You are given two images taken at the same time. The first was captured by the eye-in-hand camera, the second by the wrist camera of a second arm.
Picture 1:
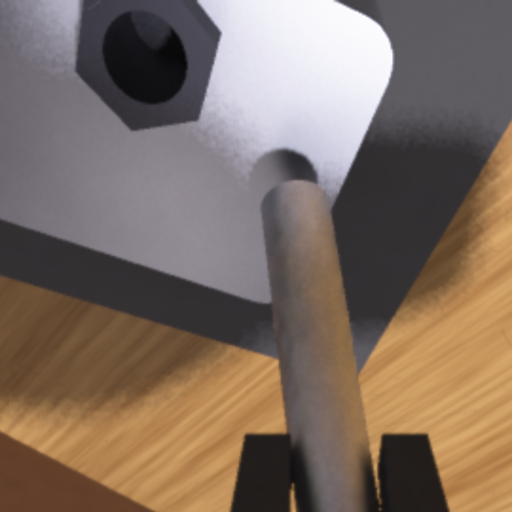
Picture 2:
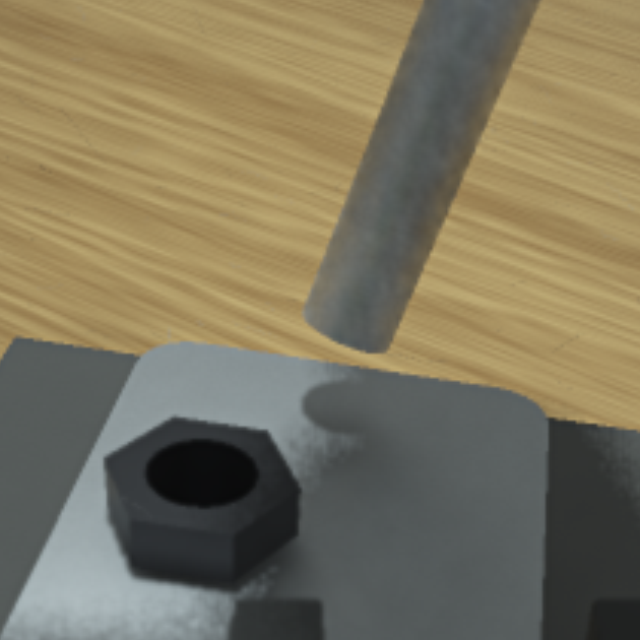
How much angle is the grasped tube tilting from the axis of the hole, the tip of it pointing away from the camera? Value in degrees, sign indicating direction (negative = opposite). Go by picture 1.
-18

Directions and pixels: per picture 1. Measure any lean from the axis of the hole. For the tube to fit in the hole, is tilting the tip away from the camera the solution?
Yes

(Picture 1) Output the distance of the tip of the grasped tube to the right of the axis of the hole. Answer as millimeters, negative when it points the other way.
31.7

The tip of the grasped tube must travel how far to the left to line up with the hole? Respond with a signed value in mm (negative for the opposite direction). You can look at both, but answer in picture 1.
31.7

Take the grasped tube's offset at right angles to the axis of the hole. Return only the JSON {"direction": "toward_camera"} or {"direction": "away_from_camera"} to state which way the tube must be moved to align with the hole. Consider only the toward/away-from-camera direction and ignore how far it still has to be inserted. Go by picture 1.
{"direction": "toward_camera"}

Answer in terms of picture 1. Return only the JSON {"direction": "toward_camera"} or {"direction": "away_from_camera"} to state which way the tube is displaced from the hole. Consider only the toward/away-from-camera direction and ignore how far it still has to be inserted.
{"direction": "away_from_camera"}
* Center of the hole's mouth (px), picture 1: (145, 59)
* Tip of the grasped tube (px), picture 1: (295, 206)
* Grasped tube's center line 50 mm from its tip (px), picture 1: (327, 436)
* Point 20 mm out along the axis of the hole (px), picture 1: (124, 103)
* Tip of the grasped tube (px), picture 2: (345, 330)
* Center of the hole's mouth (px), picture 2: (202, 472)
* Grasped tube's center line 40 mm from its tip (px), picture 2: (460, 51)
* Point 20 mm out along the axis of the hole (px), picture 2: (200, 335)
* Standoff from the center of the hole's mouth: 3.8 mm
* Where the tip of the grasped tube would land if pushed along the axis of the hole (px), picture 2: (343, 353)
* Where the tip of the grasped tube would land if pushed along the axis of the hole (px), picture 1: (295, 197)
